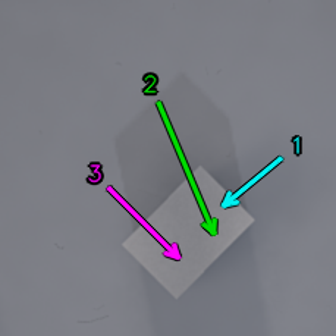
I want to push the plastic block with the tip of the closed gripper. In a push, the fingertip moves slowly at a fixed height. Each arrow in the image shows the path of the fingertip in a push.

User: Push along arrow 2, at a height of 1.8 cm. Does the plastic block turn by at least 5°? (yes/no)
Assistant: yes
